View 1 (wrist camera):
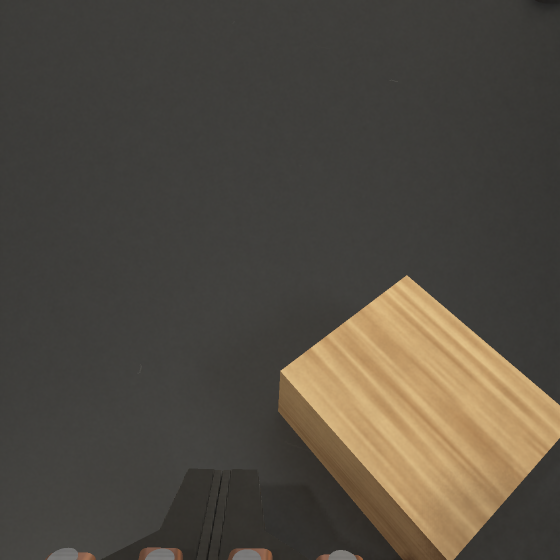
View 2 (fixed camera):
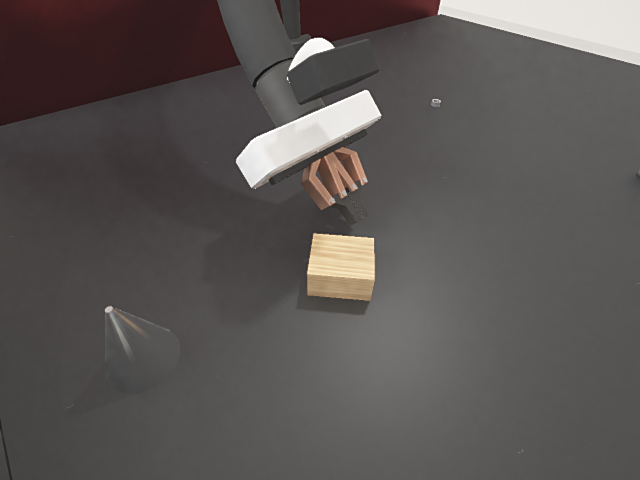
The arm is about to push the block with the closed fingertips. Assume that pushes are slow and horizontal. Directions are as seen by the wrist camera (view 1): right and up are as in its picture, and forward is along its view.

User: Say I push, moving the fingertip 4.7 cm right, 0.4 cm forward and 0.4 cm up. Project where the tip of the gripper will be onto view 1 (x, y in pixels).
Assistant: [432, 468]

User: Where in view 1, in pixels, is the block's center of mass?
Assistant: [410, 414]

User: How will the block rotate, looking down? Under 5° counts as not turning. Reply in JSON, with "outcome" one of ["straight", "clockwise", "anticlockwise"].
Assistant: {"outcome": "anticlockwise"}

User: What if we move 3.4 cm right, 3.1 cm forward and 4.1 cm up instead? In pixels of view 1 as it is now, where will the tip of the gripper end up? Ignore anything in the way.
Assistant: [354, 300]
